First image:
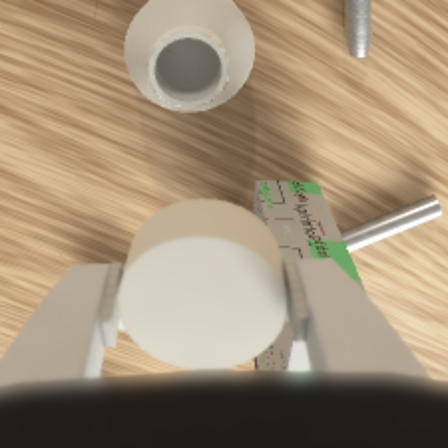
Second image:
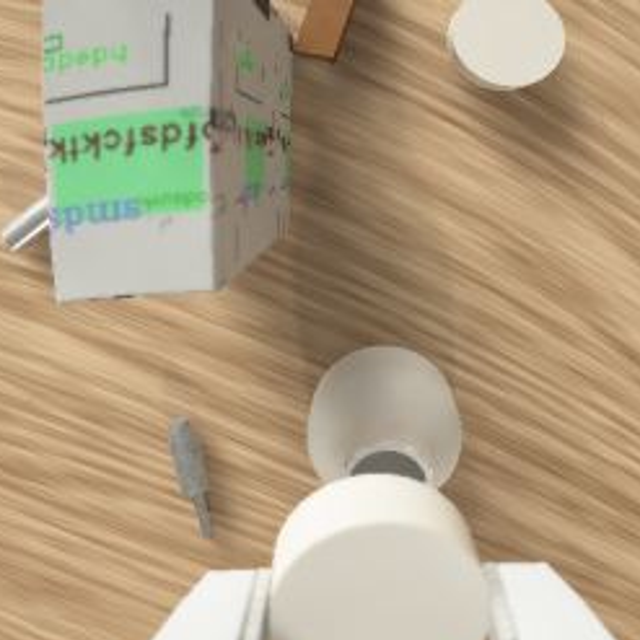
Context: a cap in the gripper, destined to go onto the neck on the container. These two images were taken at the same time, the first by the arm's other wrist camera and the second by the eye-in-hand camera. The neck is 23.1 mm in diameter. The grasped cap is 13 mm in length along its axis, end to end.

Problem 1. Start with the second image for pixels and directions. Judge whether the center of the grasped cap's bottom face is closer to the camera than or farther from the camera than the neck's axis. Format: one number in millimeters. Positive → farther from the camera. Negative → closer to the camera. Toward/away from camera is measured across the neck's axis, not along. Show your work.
The second image: leading end at (374, 563), neck at (387, 486)
The first image: leading end at (204, 265), neck at (188, 70)
Let g be the gap along the axis, d the offset away from the second image's camera, and s the offset to the right in the second image
s ≈ -2.8 mm
In the second image it looks 10.8 mm out along the axis: 0.45 g + 0.89 d + 0.02 s = 10.8
In the first image it looks 35.5 mm out along the axis: 0.22 g - 0.97 d + 0.1 s = 35.5
Solving: g = 67.0 mm, d = -21.7 mm
Final answer: -21.7

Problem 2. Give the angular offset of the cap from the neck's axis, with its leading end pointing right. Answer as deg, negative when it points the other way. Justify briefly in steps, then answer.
Leading end at (374, 563)
10 mm back along its center line: (379, 605)
If it were straight, that would be at (375, 605)
The difference has a component of 4.5 px right
At about 7.7 px/mm, that's 4.5 / 7.7 = 0.6 mm
Its tail end leans asin(0.6 / 10) = 3° that way, so its leading end points left
Final answer: -3

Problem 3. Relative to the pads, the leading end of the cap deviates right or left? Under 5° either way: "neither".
neither
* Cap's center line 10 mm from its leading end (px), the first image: (202, 298)
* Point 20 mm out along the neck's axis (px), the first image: (187, 87)
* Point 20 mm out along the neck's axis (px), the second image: (389, 528)
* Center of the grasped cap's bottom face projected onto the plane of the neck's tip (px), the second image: (371, 402)
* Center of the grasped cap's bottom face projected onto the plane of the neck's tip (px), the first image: (201, 140)
